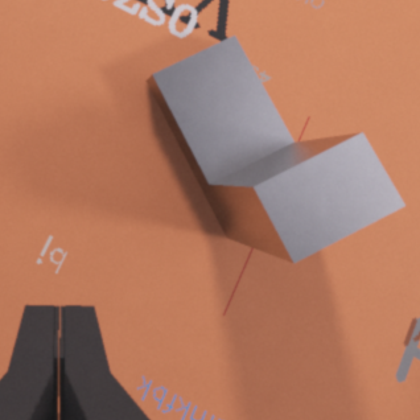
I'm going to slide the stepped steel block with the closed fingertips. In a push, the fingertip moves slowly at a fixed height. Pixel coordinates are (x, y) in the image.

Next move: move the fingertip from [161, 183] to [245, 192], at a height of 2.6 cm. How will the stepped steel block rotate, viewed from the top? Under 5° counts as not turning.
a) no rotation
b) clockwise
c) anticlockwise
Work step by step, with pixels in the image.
In the image, it goes mostly right.
The center of mass is at [259, 162].
The push's line passes below the center of mass.
Pushing right, below the center of mass, turns it counterclockwise.
Answer: c
